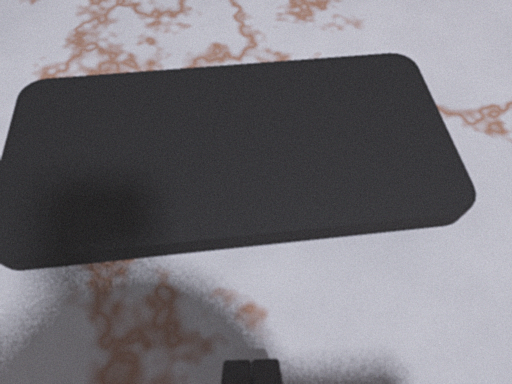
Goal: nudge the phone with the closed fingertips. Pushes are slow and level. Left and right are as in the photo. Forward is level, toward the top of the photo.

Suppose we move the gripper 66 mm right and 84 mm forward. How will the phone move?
It slides, and turns counterclockwise by about 25° (seen from above).

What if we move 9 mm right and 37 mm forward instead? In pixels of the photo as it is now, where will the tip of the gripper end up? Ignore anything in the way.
[280, 244]
